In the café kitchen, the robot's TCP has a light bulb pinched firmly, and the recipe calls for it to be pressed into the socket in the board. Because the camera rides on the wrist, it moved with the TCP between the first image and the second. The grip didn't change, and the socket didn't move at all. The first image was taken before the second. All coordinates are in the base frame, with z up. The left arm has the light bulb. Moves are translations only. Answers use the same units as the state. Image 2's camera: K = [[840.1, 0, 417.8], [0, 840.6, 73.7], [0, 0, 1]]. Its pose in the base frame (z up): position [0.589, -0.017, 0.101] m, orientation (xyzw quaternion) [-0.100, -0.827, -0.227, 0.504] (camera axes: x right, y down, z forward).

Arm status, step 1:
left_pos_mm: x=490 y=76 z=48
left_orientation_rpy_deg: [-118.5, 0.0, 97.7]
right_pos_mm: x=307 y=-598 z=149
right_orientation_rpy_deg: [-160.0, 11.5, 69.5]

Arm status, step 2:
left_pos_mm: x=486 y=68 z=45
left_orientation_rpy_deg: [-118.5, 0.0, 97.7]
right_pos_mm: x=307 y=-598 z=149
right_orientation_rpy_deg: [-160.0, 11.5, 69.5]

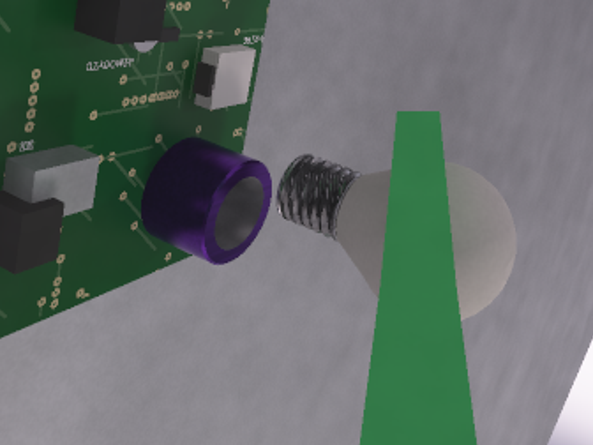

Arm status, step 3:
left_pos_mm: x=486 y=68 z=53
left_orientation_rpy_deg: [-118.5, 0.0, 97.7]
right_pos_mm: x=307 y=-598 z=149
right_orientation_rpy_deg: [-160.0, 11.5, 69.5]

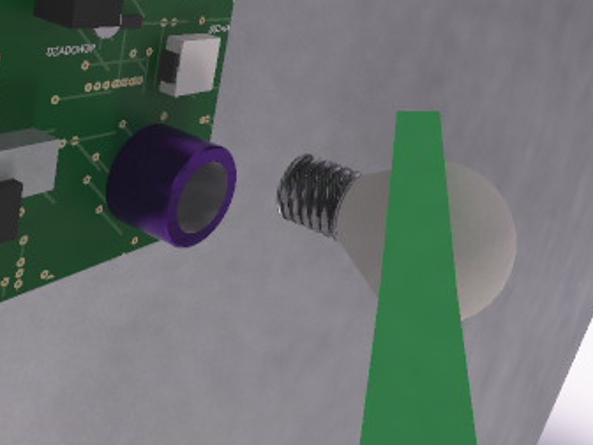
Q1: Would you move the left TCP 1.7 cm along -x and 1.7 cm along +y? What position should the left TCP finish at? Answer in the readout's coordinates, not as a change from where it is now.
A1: x=469 y=85 z=53

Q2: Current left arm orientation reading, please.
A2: [-118.5, 0.0, 97.7]

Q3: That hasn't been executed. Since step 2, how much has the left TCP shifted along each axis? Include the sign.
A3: x=0 y=0 z=8
